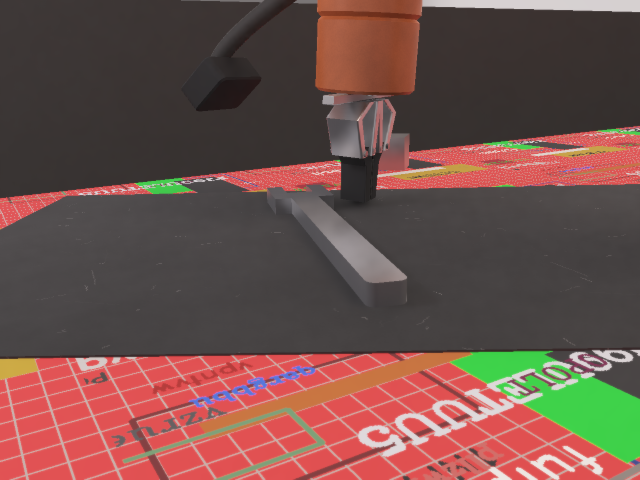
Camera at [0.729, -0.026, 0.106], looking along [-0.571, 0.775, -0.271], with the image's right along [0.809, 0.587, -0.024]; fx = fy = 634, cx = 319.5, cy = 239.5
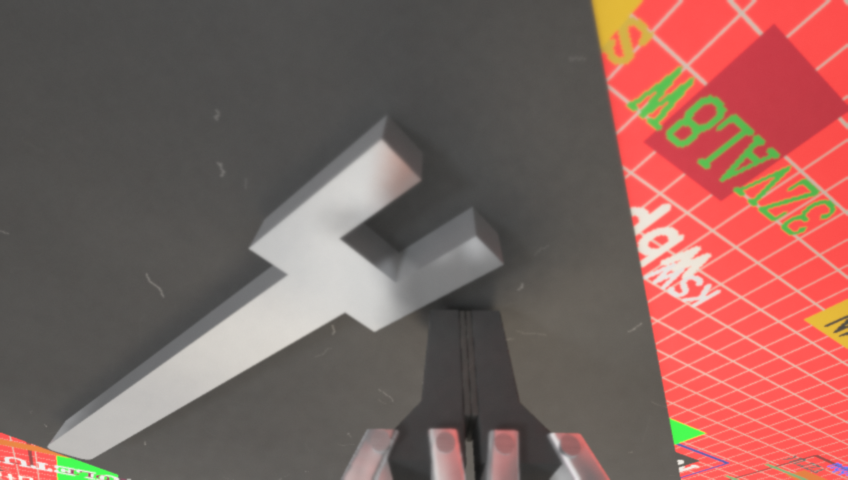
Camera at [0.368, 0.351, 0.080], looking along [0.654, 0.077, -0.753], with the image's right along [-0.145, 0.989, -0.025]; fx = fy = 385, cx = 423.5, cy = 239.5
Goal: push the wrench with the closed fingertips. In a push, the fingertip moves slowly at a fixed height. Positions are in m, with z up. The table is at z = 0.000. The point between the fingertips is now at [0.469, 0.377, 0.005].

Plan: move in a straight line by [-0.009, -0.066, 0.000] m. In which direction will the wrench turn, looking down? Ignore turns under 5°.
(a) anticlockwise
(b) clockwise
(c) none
a

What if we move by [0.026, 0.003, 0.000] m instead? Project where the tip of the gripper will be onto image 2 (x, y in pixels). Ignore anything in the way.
[456, 371]
